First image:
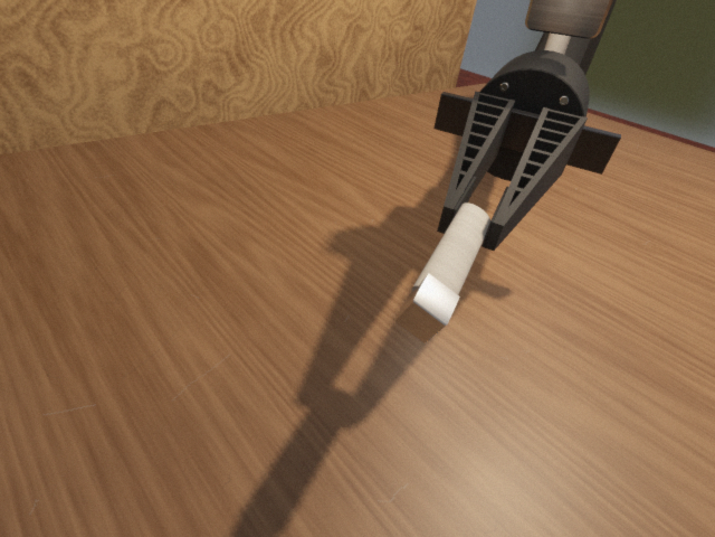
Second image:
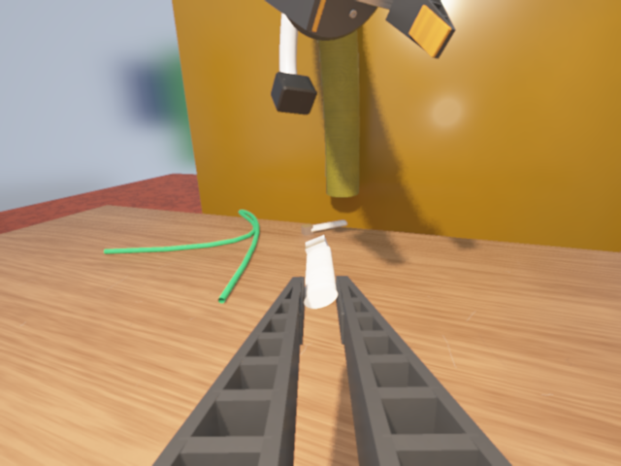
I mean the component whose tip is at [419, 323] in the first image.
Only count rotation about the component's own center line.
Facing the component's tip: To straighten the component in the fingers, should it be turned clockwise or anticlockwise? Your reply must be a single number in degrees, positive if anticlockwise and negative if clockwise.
+21
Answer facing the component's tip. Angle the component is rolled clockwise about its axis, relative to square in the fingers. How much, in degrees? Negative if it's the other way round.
+21
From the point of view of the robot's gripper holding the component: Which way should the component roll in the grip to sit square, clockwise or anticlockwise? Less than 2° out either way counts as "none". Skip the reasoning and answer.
Clockwise
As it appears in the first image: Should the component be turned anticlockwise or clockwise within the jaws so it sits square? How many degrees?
Anticlockwise, 21°
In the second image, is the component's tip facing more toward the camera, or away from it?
Away
